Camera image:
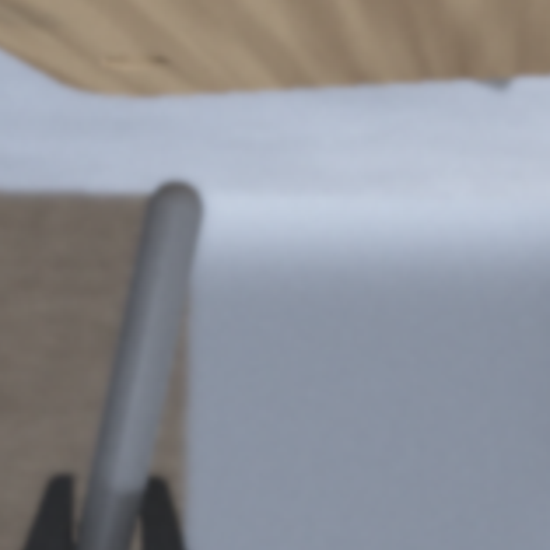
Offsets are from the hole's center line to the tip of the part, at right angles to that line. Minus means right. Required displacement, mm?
4 mm
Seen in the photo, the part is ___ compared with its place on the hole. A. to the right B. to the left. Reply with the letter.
A
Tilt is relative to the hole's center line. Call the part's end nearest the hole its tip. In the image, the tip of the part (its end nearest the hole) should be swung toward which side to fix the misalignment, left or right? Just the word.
left
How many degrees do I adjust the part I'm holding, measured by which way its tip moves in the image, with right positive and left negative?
-11°
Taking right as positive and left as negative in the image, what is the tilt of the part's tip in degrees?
11°
